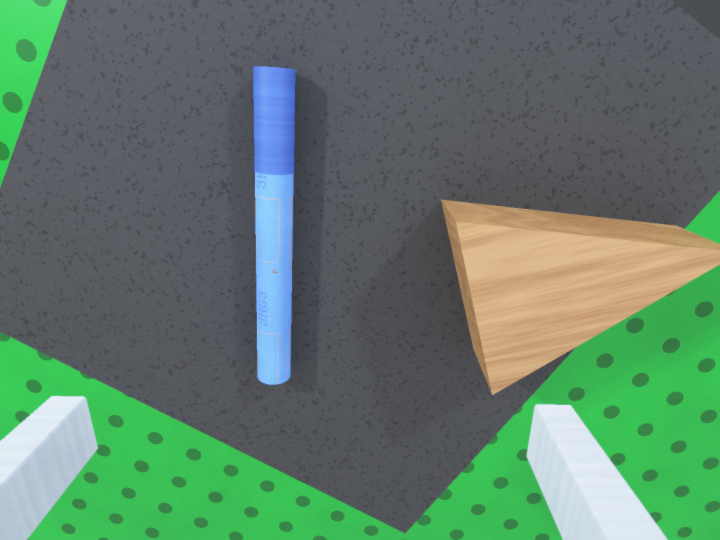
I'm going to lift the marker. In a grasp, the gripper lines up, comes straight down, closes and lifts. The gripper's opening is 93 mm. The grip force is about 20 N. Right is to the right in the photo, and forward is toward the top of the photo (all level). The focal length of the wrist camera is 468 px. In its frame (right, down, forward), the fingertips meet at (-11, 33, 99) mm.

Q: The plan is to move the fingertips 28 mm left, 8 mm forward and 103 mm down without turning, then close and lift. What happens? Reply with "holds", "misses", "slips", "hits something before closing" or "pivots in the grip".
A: misses

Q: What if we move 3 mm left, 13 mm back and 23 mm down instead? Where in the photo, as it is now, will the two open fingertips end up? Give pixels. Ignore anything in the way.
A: (136, 405) and (483, 411)

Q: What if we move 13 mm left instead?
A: (30, 422) and (466, 430)

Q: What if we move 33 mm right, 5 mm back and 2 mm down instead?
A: (249, 439) and (676, 447)
